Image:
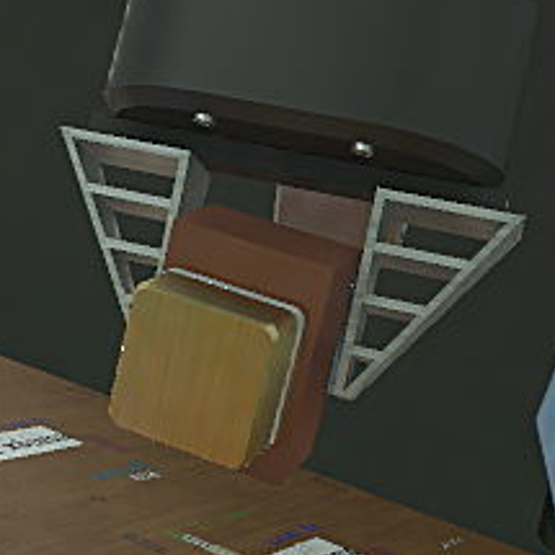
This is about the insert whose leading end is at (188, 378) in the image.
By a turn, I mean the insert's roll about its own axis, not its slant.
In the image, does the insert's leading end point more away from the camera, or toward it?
Toward
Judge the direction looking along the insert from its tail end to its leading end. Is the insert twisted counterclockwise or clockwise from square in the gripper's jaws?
Counterclockwise
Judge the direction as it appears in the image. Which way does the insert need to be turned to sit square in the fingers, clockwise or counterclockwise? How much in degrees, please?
Counterclockwise, 4°
